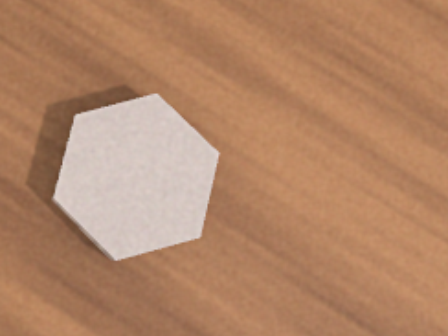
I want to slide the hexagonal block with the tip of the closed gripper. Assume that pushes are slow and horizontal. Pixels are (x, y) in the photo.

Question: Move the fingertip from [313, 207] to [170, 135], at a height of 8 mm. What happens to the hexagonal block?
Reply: It slides, and turns counterclockwise by about 30° (seen from above).

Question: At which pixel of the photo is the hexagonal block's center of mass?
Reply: [133, 177]

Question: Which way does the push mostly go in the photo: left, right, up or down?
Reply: left
